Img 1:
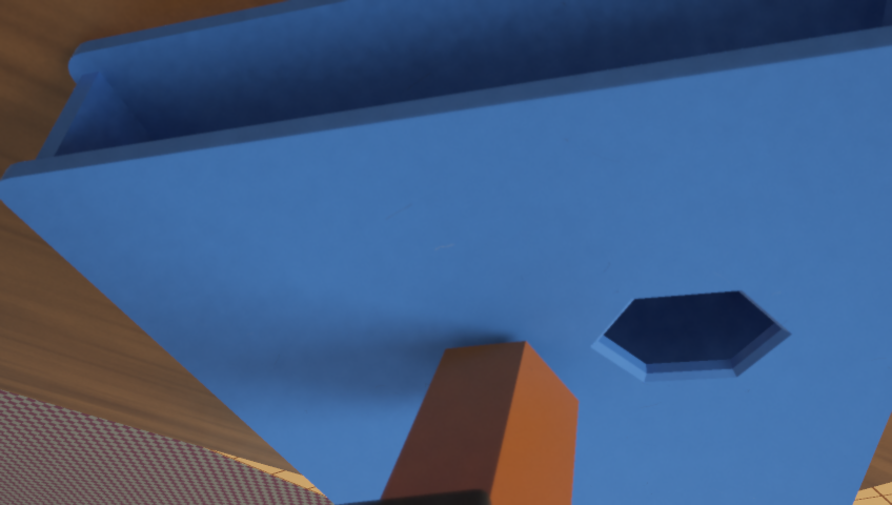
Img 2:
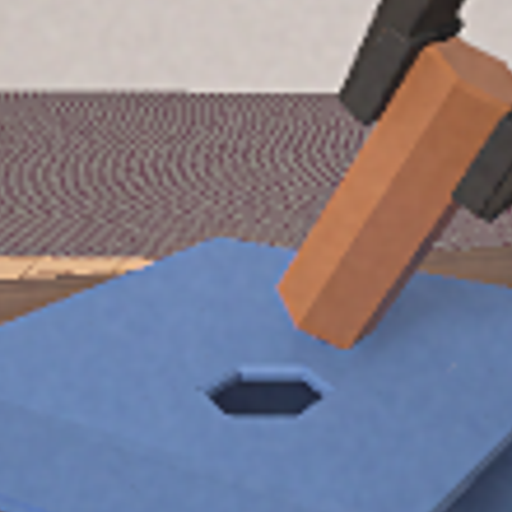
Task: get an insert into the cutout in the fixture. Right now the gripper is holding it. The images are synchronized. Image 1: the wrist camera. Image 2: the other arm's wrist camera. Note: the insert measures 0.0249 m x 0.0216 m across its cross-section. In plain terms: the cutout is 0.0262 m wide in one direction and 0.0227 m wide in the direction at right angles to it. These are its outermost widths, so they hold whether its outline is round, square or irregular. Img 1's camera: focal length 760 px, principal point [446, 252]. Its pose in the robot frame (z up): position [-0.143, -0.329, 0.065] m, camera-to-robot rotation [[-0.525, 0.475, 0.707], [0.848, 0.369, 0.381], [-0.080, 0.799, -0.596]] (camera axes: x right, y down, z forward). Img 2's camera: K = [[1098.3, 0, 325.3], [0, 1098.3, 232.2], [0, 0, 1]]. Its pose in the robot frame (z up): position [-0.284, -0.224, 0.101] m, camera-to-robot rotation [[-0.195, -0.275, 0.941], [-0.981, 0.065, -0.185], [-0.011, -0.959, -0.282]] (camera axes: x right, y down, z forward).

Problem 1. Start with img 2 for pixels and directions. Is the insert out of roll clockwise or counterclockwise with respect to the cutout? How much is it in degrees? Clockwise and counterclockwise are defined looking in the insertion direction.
1.3° counterclockwise

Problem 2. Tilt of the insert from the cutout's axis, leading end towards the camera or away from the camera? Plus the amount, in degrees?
20.7° away

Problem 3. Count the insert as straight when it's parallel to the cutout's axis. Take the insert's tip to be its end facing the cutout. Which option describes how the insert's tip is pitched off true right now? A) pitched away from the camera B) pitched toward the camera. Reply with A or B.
A

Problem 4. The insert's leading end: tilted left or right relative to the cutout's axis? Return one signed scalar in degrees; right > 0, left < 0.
-26.8

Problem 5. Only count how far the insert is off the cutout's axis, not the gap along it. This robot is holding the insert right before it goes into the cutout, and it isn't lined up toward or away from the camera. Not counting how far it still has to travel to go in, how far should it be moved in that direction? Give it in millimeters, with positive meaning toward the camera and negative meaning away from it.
+26.5 mm

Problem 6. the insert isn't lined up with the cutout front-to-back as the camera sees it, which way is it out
back, away from the camera

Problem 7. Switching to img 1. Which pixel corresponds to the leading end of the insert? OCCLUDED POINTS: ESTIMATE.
[499, 403]

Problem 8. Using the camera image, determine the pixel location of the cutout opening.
[687, 340]

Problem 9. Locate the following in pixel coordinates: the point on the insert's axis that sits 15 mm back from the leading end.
[484, 459]

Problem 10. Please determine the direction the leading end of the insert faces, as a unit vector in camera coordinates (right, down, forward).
[0.20, -0.34, 0.92]

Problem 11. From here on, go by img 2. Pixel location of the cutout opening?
[266, 389]

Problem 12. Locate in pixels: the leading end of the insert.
[323, 312]

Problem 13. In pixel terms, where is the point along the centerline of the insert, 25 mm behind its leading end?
[375, 233]

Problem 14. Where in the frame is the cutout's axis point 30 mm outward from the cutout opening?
[262, 250]

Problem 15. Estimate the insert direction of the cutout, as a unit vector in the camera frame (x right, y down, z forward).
[0.01, 0.96, 0.28]

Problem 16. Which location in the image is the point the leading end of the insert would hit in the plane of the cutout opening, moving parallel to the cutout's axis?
[323, 339]

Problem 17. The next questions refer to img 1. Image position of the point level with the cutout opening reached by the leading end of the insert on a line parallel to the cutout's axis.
[500, 365]

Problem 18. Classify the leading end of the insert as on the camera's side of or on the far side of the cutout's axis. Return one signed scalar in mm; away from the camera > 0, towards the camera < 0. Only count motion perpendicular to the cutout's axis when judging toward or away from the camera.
7.0
